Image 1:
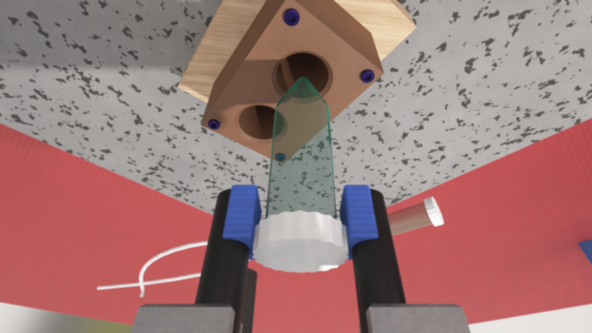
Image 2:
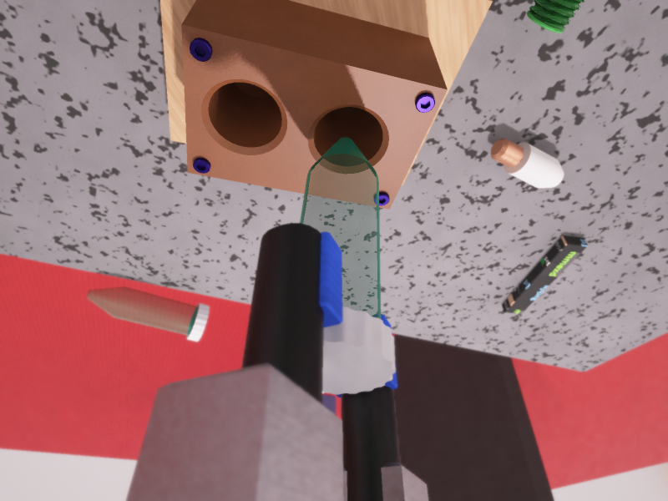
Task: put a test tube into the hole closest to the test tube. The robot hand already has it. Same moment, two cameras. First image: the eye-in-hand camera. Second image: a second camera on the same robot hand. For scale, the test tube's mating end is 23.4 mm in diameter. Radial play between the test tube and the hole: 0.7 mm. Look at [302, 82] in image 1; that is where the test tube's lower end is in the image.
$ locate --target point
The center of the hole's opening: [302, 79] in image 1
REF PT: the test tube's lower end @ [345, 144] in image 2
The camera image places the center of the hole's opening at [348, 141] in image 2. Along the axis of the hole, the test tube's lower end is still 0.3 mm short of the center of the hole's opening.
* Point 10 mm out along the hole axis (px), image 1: [302, 92]
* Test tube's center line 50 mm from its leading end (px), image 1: [301, 167]
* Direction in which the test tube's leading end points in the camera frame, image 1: [0.01, -0.80, 0.60]
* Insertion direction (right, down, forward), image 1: [0.00, -0.76, 0.64]
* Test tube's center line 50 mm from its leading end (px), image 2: [337, 252]
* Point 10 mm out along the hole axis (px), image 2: [349, 159]
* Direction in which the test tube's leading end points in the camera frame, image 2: [0.06, -0.77, 0.63]
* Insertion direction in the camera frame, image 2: [0.00, -0.76, 0.64]
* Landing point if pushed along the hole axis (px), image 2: [345, 143]
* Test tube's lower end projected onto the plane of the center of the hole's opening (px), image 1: [302, 81]
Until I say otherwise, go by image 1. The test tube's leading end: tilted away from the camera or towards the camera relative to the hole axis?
Towards
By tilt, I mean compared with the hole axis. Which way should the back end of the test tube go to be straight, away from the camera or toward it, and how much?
Toward the camera, 3 degrees.
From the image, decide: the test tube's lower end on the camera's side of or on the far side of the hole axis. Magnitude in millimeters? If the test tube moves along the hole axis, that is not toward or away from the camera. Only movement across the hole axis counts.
Far side, 1 mm
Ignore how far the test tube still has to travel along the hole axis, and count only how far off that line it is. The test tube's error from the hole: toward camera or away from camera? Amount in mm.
Away from camera, 1 mm.
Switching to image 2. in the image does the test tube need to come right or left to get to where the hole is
right
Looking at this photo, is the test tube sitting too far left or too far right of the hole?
It's sitting too far left.
